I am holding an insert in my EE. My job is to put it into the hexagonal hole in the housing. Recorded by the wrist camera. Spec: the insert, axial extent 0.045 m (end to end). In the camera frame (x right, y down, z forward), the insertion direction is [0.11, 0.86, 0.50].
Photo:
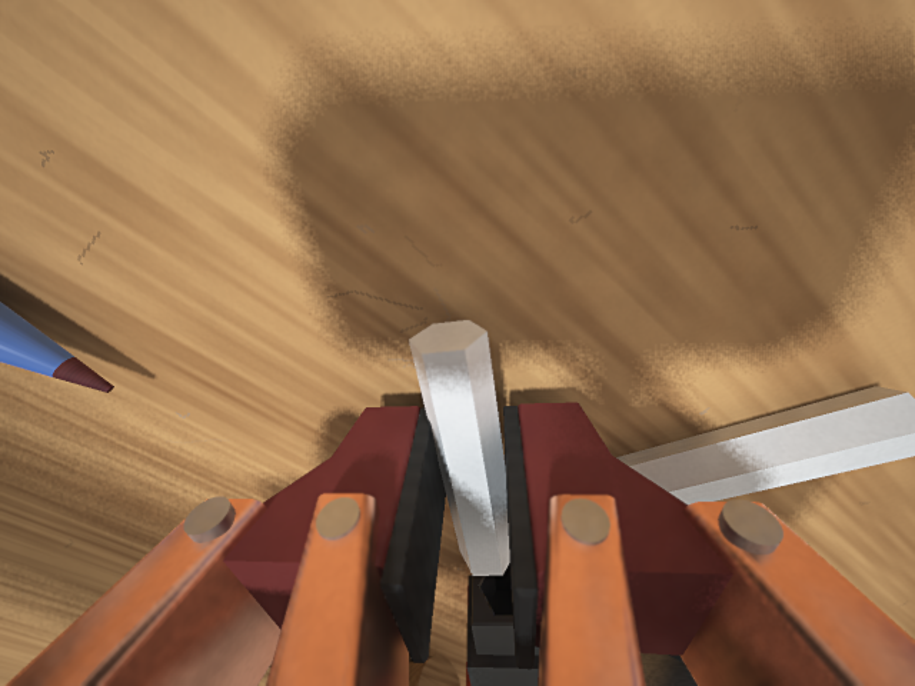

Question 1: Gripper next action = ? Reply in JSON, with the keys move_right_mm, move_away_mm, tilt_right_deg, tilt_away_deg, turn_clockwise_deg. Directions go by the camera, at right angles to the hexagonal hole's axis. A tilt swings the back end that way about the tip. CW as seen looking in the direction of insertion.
{"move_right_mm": 3.3, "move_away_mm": -1.9, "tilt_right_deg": 3, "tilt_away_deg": -4, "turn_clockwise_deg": -1}
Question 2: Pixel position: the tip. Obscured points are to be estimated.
[487, 550]
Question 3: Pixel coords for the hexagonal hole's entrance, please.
[508, 585]
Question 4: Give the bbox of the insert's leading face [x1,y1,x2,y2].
[461, 527, 514, 575]
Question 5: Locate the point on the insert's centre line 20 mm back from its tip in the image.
[473, 473]
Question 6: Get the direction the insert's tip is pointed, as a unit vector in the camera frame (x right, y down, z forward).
[0.16, 0.89, 0.43]
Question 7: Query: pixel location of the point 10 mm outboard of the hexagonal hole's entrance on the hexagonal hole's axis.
[506, 558]
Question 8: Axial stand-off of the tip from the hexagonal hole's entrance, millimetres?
10 mm
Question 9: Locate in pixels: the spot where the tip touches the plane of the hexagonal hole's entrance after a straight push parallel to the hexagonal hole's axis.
[490, 576]
